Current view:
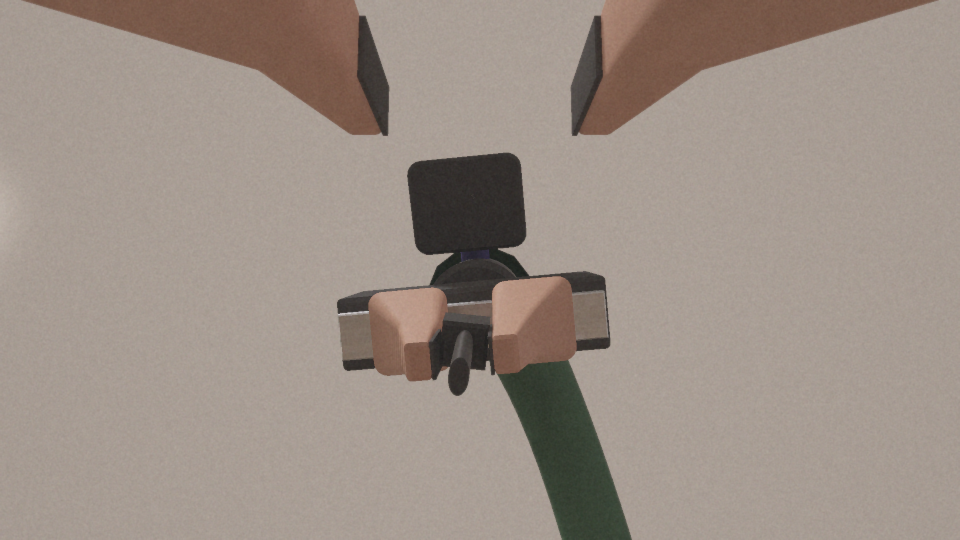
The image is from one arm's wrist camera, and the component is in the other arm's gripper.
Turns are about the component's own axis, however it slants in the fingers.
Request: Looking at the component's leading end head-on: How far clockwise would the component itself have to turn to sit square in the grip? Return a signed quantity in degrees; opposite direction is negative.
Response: -11
